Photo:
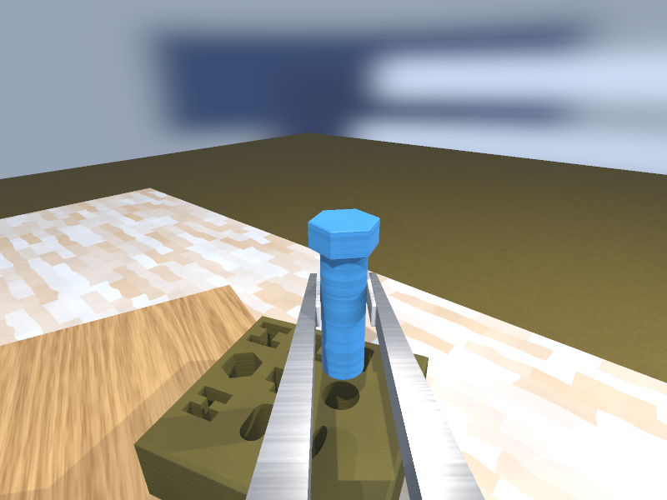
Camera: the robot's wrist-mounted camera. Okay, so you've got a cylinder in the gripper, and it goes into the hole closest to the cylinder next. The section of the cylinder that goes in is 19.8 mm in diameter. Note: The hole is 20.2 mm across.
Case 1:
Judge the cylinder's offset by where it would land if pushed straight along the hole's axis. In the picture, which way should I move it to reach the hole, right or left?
left
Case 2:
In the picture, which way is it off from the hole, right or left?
right
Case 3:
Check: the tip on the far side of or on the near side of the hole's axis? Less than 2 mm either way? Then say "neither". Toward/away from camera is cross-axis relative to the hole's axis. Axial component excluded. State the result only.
near side
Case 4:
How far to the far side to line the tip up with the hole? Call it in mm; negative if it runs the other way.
11
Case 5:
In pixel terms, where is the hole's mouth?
(340, 394)
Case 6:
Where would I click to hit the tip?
(342, 368)
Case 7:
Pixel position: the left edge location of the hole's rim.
(321, 394)
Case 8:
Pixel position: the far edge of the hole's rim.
(340, 381)
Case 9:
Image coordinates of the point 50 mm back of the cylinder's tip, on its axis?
(343, 275)
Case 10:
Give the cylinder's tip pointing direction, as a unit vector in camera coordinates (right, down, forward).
[0.01, 0.91, 0.42]
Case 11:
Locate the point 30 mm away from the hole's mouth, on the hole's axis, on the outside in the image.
(341, 349)
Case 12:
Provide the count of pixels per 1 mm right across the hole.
1.9
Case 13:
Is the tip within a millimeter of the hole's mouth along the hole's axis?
no
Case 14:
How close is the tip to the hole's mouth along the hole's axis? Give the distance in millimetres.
28 mm
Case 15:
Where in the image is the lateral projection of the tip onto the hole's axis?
(340, 353)
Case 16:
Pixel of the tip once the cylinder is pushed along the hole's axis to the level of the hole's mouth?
(342, 410)
